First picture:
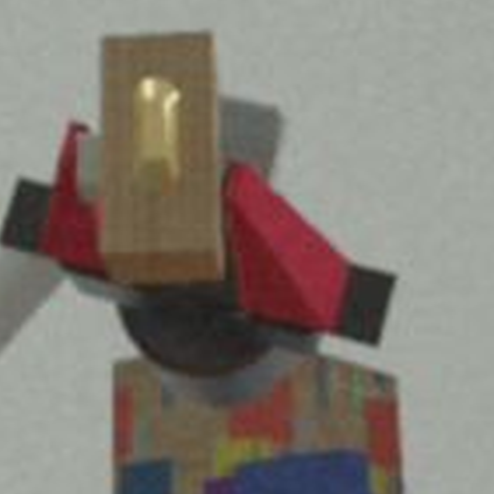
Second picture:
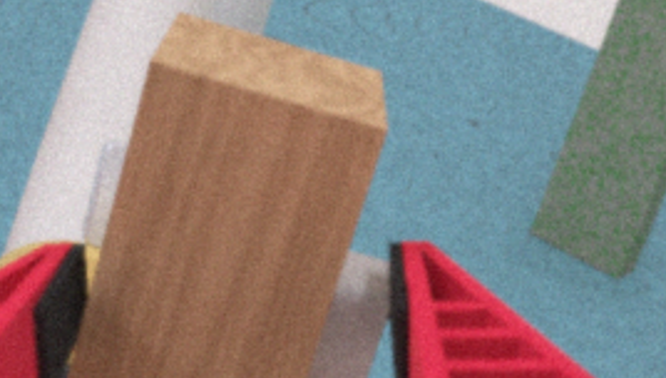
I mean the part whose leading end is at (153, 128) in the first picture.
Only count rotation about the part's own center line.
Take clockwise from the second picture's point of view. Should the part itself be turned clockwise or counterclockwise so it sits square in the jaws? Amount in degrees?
17° counterclockwise
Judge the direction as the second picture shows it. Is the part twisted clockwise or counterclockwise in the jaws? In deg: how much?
17° clockwise
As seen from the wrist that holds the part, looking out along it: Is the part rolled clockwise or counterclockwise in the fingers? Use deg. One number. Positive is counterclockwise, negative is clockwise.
-17
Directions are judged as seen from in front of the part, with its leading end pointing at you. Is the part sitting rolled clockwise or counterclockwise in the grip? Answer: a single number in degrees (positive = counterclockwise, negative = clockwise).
17
